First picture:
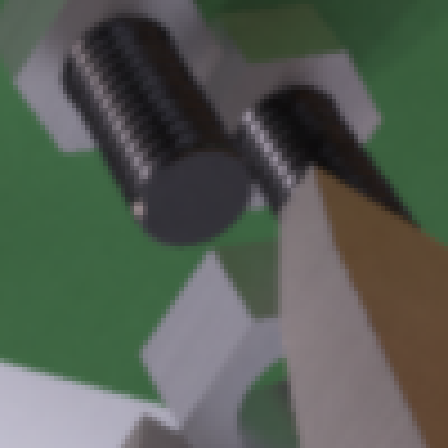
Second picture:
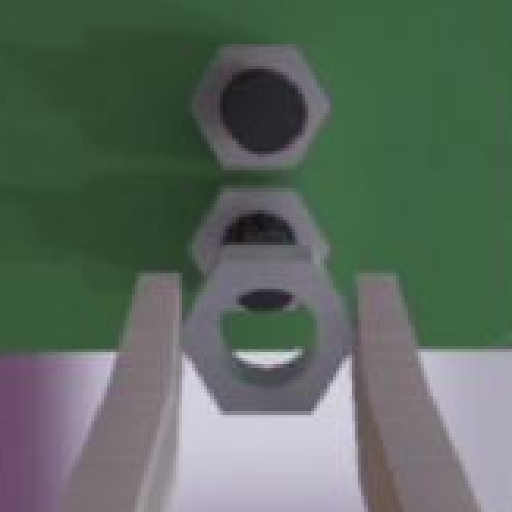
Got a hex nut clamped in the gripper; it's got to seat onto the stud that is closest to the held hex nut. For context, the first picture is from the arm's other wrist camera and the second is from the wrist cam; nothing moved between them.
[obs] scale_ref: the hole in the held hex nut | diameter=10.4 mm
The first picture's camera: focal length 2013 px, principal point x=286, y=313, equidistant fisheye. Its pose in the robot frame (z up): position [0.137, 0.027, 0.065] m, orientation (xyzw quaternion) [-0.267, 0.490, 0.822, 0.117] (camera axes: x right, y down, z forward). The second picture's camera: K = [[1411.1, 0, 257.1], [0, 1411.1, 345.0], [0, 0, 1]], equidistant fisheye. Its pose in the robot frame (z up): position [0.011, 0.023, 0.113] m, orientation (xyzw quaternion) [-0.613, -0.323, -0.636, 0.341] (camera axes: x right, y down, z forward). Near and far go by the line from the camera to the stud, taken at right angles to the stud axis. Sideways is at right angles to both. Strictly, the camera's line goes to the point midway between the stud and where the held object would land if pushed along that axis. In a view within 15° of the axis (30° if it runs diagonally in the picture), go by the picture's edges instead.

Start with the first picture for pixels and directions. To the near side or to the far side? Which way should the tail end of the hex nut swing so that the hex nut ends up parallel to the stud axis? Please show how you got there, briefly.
If it were straight, the hex nut would be seen about 47° from end-on
It's seen about 43° from end-on
Its tail end leans 47 - 43 = 4° to the near side, so its leading end points to the far side
Answer: far side
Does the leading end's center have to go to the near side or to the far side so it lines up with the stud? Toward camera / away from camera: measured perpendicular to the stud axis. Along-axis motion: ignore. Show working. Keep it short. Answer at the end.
Leading end at x=264, y=330, stud at x=197, y=200
Gap along the axis ≈ 17.4 mm
Pushed straight on, it lands at x=181, y=185
Its miss has a component of 20.4 px to the near side
Scale that way ≈ 9.65 px/mm
Offset = 20.4 / 9.65 = 2.1 mm
Answer: far side
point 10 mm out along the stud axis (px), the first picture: x=243, y=280
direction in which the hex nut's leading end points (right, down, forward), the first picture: [-0.36, -0.58, 0.73]
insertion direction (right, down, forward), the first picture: [-0.37, -0.63, 0.68]
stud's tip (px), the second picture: x=266, y=273
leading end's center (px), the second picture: x=266, y=318
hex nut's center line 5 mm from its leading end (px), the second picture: x=267, y=330
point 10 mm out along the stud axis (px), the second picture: x=270, y=287
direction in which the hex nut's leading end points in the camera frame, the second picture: [0.00, -0.26, 0.97]
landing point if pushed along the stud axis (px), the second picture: x=260, y=290
